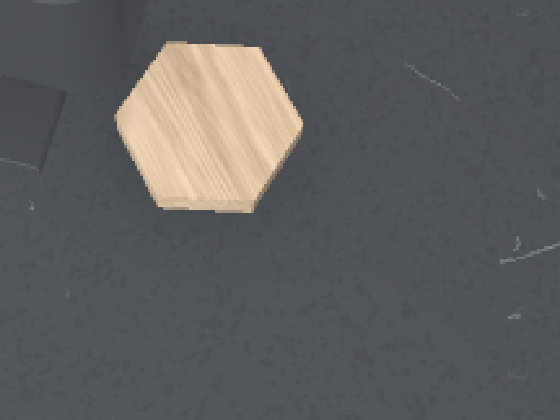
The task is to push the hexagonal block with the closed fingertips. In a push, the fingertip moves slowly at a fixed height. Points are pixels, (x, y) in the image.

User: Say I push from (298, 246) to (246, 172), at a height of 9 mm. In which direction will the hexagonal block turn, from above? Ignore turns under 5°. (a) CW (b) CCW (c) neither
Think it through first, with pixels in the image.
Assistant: In the image, it goes mostly up.
The center of mass is at (208, 126).
The push's line passes through the center of mass.
Pushing up, through the center of mass, slides it with almost no turn.
Answer: c
